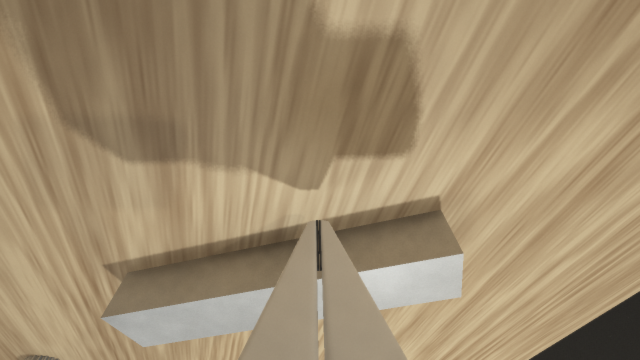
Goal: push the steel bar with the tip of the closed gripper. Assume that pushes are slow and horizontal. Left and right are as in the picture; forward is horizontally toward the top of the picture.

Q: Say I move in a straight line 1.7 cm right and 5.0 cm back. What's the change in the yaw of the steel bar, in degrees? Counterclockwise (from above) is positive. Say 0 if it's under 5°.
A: -14
